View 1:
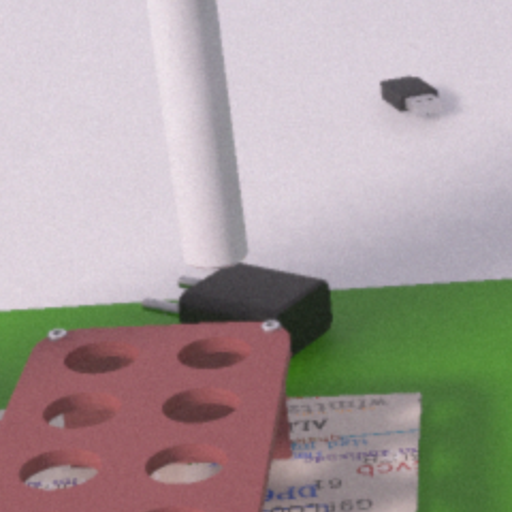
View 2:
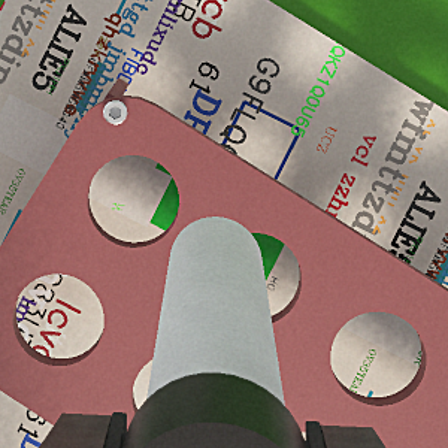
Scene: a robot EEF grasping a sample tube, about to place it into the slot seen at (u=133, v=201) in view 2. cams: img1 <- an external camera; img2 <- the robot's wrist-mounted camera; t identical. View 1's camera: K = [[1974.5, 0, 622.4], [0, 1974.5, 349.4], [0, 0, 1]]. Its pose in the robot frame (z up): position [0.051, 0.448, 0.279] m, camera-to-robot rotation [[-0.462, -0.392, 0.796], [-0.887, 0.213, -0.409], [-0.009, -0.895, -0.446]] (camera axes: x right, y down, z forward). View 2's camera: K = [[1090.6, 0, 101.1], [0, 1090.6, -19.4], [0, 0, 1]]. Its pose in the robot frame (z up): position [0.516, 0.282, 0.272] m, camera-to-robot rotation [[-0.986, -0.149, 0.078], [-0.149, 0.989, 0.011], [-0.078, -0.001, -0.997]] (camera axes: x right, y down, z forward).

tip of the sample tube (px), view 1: (216, 258)
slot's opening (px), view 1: (214, 352)
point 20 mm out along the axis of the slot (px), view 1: (206, 284)
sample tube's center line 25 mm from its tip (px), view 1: (203, 164)
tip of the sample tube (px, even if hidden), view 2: (215, 261)
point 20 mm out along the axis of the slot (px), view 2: (127, 222)
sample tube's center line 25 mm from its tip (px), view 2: (215, 304)
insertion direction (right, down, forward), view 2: [0.08, 0.00, 1.00]
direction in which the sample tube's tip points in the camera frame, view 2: [0.11, -0.01, 0.99]
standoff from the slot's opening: 34.2 mm
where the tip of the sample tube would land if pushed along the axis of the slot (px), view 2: (211, 219)
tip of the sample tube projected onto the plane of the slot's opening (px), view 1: (229, 378)

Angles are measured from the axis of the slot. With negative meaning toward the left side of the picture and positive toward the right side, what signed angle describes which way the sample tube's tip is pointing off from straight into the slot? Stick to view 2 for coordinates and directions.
+2°

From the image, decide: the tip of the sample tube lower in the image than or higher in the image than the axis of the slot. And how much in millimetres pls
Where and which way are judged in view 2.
3.4 mm lower

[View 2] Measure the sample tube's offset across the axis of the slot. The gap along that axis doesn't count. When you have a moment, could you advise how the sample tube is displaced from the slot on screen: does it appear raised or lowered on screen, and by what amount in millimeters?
Lowered, 3.4 mm

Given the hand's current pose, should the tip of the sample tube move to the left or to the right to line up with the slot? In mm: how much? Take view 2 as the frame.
16.3 mm left

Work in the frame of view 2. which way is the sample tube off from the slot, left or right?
right

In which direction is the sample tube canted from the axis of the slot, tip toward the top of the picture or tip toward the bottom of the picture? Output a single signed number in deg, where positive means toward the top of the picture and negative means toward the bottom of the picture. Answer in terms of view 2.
1

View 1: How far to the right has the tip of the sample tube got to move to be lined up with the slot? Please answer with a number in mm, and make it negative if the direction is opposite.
-3.2

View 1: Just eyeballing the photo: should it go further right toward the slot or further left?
It should go further left.
